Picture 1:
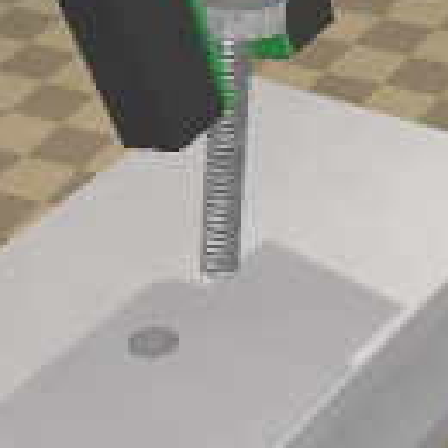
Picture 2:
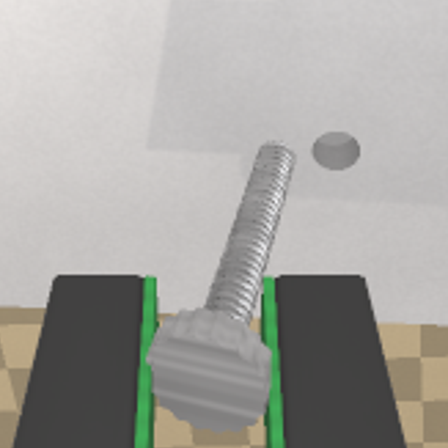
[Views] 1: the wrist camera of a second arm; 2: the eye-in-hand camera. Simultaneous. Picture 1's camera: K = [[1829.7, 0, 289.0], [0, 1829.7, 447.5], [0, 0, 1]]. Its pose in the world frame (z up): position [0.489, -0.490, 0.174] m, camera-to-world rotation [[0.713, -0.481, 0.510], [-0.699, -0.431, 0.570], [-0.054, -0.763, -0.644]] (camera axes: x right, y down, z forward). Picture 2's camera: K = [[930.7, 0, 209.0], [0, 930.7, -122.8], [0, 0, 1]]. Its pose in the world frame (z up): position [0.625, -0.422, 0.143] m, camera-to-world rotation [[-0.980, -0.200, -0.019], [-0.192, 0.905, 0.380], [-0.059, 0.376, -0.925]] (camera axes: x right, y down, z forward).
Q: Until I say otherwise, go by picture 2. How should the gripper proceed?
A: Tilt the held component's back end 11.7° to the right, pivoting on its tip. Shift the held component 7.7 mm to the right and 5.6 mm further from the camera. Then guide it straight in.
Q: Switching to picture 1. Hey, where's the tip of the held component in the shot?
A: [218, 269]
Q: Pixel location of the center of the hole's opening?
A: [152, 342]
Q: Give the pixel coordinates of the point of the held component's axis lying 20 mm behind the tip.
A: [227, 114]
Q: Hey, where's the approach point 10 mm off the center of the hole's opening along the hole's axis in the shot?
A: [144, 275]
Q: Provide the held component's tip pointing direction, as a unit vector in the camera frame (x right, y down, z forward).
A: [-0.07, 0.86, 0.51]
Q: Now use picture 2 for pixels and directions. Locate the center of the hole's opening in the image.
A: [336, 151]
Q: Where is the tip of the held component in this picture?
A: [277, 155]
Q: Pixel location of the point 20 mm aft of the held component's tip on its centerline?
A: [240, 272]
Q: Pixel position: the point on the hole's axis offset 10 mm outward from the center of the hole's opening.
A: [341, 202]
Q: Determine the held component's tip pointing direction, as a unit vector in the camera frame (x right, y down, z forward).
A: [0.26, -0.36, 0.90]
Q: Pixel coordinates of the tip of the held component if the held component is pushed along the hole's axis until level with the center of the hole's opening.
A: [276, 118]
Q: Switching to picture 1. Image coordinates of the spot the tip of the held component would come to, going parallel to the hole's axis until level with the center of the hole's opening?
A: [223, 320]
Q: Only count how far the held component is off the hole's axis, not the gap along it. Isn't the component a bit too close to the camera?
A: No
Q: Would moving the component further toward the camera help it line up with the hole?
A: Yes
